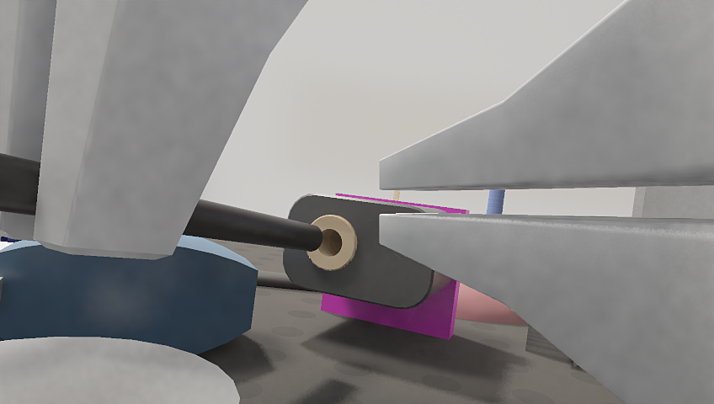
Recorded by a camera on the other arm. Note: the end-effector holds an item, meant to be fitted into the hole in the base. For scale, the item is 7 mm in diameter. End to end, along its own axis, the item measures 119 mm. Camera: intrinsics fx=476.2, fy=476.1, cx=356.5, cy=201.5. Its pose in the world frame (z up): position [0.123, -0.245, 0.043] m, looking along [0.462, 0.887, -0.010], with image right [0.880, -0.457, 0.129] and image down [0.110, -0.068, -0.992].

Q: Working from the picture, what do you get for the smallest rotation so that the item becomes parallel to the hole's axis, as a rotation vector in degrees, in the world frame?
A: [4, -5, 5]
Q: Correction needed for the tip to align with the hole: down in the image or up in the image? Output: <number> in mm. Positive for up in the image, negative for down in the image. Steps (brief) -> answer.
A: Tip at x=311, y=238, hole at x=329, y=242
Gap along the axis ≈ 12.3 mm
Pushed straight in, it lands at x=330, y=236
Its miss has a component of 5.9 px up in the image
Scale that way ≈ 3.53 px/mm
Offset = 5.9 / 3.53 = 1.7 mm
So: -1.7
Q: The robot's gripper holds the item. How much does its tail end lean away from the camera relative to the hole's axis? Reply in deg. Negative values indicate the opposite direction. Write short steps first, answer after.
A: If it were straight, the item would be seen about 27° from end-on
It's seen about 31° from end-on
Its tail end leans 31 - 27 = 4° farther from the camera, so its tip points closer to the camera
So: 4
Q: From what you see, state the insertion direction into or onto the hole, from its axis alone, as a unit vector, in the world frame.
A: [0.75, 0.66, 0.00]
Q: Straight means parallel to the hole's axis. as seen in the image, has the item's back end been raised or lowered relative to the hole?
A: it's been raised.
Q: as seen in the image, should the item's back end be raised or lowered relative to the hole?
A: it should be lowered.
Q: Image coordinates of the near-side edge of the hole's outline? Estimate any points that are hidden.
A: x=342, y=241
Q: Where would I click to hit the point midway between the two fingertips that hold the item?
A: x=76, y=247
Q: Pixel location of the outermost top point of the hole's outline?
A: x=328, y=228
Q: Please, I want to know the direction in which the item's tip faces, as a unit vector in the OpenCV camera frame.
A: [0.43, 0.16, 0.89]
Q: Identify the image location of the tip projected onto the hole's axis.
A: x=309, y=244
